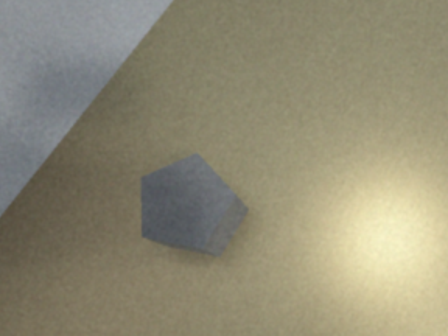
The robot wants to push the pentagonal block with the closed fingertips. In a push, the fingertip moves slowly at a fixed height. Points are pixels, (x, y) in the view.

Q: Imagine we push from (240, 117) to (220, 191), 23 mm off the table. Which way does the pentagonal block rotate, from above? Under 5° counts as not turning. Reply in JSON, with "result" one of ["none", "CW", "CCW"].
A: {"result": "CW"}
